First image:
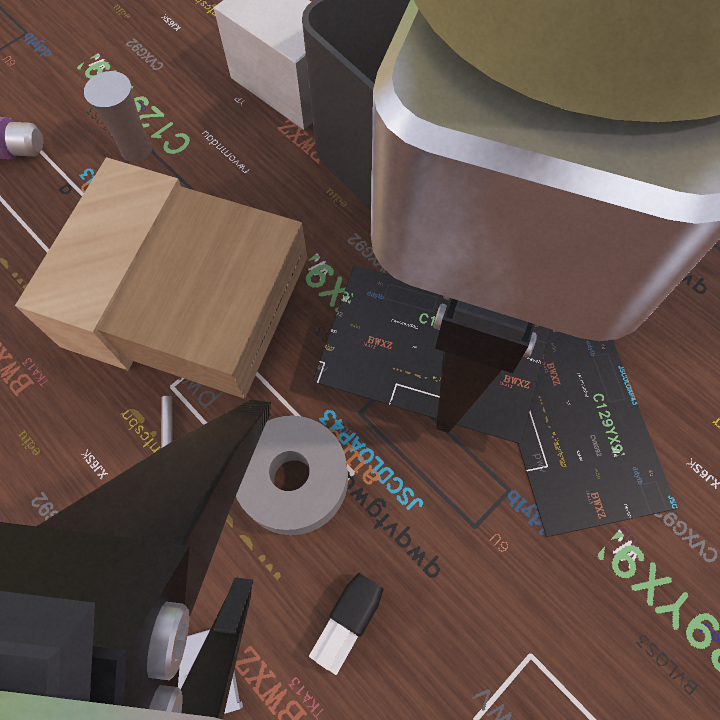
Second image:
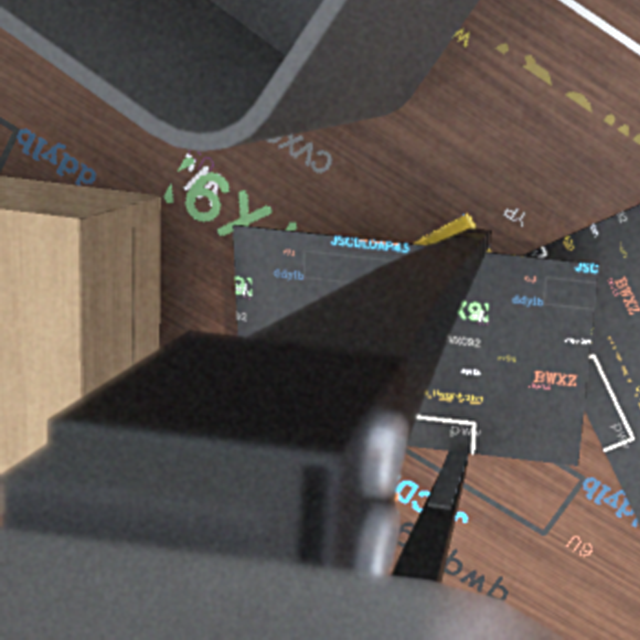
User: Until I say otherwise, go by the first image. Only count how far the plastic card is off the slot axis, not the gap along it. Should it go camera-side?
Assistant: Yes.
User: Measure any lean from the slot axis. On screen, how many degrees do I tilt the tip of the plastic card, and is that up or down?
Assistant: 1.7°, up
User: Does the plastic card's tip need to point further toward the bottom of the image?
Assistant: No
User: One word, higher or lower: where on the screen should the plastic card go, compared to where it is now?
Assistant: lower
